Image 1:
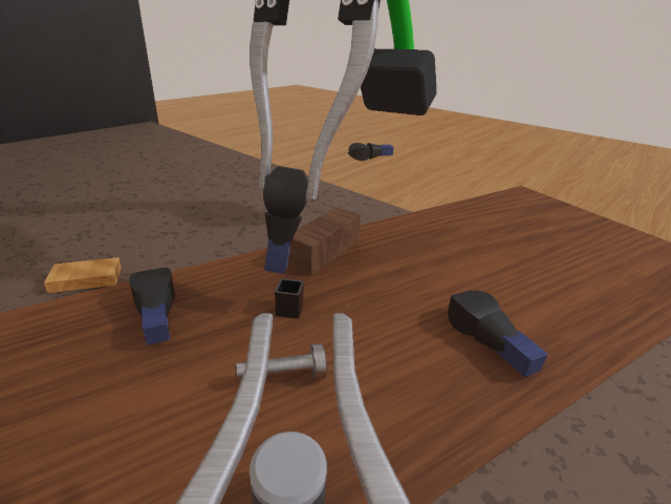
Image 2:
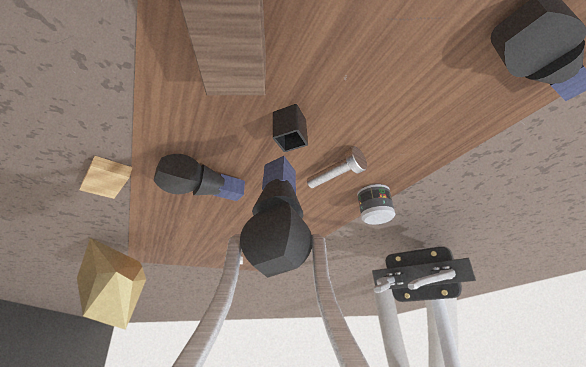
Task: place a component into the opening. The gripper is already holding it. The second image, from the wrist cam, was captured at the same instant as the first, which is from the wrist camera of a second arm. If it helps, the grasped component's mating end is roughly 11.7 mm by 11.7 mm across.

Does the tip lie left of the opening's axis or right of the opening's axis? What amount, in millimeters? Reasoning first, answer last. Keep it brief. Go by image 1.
Tip at (275, 269), opening at (289, 286)
Gap along the axis ≈ 12.6 mm
Pushed straight in, it lands at (276, 287)
Its miss has a component of 13.1 px left
Scale that way ≈ 1.69 px/mm
Offset = 13.1 / 1.69 = 7.8 mm
Answer: left, 7.8 mm
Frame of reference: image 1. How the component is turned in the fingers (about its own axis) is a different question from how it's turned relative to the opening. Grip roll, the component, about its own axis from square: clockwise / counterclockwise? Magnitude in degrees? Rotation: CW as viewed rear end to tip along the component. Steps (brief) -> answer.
Across its tip, its midline runs from (266, 267) to (285, 270)
Square in the fingers, that would run from (268, 266) to (283, 272)
So it's rolled about 30° counterclockwise
Answer: counterclockwise, 30°
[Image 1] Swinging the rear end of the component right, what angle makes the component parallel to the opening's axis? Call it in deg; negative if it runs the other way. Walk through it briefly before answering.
Tip at (275, 269)
50 mm back along its center line: (288, 183)
If it were straight, that would be at (273, 187)
The difference has a component of 15.0 px right
At about 1.89 px/mm, that's 15.0 / 1.89 = 7.9 mm
Its rear end leans asin(7.9 / 50) = 9° that way, so its tip points left
Answer: -9
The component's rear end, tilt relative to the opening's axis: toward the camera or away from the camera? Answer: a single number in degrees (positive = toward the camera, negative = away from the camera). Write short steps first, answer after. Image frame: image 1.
If it were straight, the component would be seen about 57° from end-on
It's seen about 72° from end-on
Its rear end leans 72 - 57 = 15° away from the camera, so its tip points toward the camera
Answer: -15
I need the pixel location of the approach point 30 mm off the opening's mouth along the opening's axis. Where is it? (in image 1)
(289, 242)
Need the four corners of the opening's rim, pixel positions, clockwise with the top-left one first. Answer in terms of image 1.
(282, 279), (301, 282), (297, 293), (277, 291)
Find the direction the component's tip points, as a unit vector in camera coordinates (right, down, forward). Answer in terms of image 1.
[-0.16, 0.96, 0.22]
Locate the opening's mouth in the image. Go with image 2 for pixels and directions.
(290, 141)
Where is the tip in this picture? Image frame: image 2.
(280, 167)
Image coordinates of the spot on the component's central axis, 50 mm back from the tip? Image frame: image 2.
(276, 248)
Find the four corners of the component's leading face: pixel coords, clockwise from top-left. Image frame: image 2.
(265, 164), (283, 155), (294, 170), (277, 178)
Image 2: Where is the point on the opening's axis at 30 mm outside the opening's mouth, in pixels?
(292, 191)
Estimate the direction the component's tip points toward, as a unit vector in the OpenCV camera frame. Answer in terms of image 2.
[0.00, -0.68, 0.74]
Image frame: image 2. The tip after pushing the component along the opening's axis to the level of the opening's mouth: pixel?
(279, 147)
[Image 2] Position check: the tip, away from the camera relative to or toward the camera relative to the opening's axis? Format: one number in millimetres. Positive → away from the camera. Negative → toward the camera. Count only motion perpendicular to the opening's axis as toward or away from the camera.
+5.1
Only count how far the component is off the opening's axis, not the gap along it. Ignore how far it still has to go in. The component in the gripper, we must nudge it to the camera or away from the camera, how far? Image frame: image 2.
To the camera, 5.1 mm.
